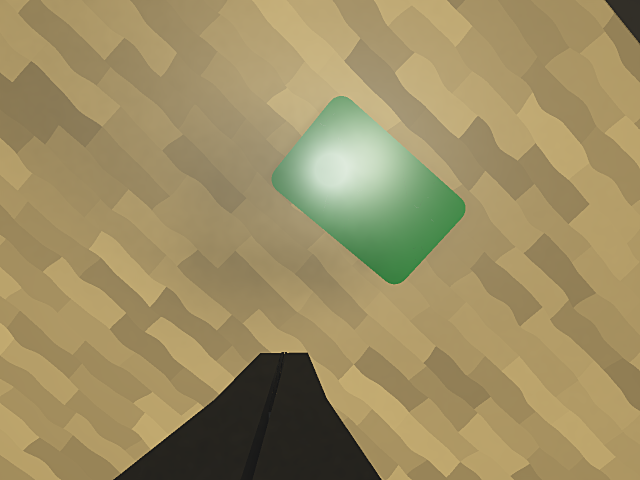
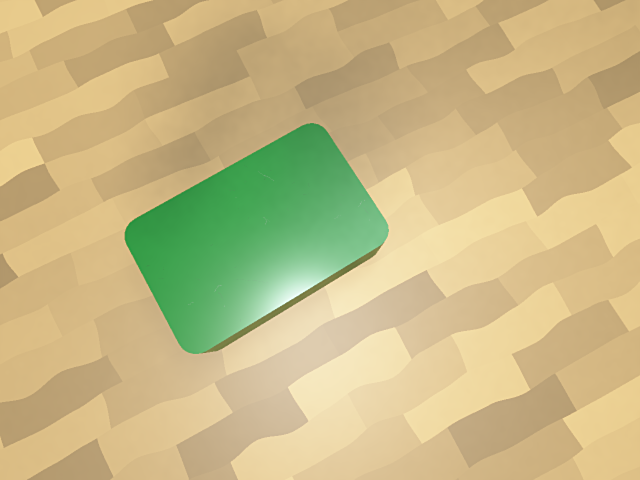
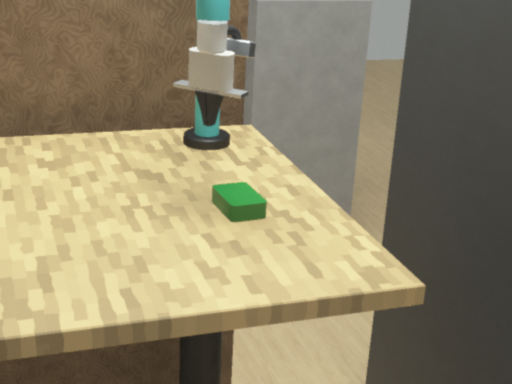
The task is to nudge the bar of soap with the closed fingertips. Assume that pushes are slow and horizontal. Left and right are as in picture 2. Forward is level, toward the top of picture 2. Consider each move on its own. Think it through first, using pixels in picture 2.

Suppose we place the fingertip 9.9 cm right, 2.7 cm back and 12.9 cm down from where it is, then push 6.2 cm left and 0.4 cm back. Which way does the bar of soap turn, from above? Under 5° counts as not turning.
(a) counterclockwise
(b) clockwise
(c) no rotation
Center of mass: (261, 239)
Path: (431, 201) to (289, 210)
Looking along the push, its line passes 1.3 cm right of the center of mass.
Pushing on the right turns it counterclockwise.
Answer: a

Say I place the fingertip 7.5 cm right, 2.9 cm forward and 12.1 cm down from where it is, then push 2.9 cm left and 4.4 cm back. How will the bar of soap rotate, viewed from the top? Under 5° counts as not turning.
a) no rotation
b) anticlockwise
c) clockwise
Center of mass: (261, 239)
Path: (374, 75) to (309, 167)
The line of the push goes through the center of mass.
That leaves almost no lever to turn it.
Answer: a
